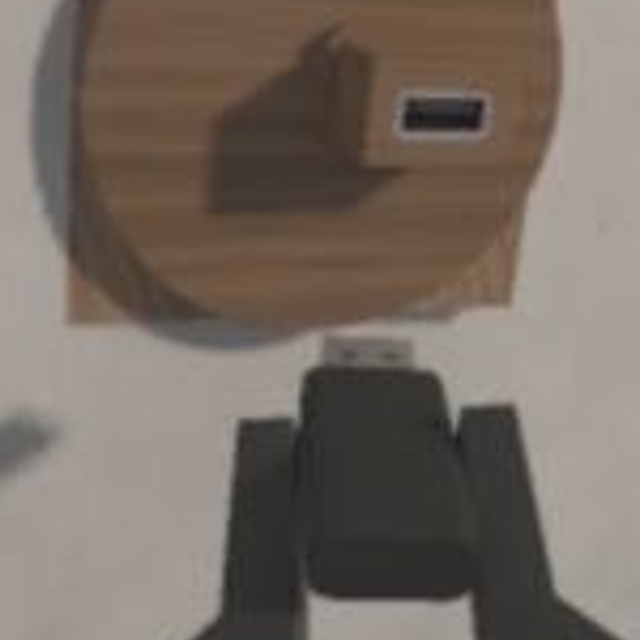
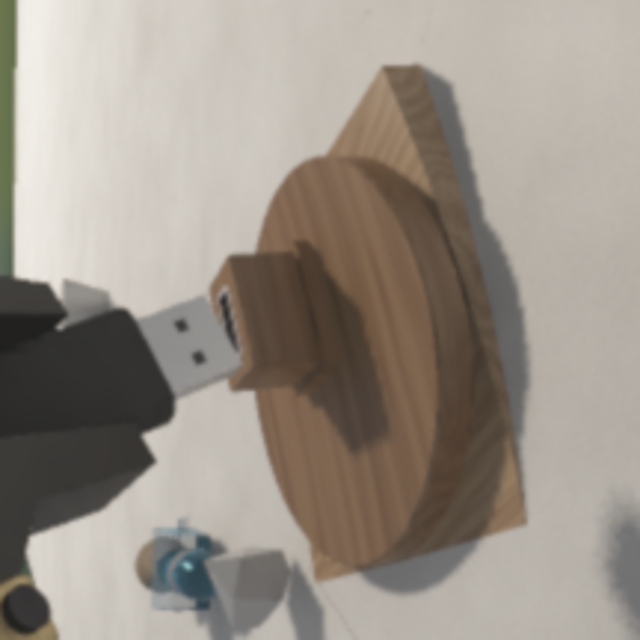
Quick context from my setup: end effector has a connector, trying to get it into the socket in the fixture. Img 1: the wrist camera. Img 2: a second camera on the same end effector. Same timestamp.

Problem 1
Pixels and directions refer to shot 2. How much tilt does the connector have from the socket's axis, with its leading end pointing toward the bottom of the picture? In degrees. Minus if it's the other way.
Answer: -15
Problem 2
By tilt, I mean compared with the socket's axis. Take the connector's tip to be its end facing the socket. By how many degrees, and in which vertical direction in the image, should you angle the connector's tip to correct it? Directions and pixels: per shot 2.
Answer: 15° down
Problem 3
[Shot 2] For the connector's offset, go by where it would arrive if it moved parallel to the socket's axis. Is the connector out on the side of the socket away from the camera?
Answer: No
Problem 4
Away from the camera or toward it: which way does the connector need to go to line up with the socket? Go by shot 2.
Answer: away
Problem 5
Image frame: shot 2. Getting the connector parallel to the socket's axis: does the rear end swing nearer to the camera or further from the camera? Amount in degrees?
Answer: further, 7°
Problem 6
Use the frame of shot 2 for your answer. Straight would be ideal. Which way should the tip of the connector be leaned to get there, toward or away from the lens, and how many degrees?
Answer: Toward the lens, 7°
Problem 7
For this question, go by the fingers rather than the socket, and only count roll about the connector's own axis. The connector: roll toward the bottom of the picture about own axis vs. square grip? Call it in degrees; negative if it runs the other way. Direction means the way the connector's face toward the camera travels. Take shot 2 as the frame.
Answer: 8
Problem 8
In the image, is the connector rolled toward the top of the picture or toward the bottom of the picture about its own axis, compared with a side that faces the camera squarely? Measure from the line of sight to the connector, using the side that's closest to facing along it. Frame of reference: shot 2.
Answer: up
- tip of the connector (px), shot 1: [366, 351]
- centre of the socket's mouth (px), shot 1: [443, 115]
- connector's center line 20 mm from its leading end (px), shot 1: [375, 426]
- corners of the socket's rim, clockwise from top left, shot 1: [404, 96], [486, 99], [481, 133], [399, 132]
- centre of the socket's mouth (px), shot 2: [229, 324]
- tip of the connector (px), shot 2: [220, 334]
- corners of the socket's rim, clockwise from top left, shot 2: [226, 288], [240, 350], [232, 360], [219, 299]
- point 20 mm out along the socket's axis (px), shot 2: [125, 332]
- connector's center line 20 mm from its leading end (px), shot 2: [96, 383]
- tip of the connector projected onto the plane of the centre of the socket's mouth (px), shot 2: [301, 327]
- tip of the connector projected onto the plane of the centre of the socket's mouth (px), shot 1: [335, 311]
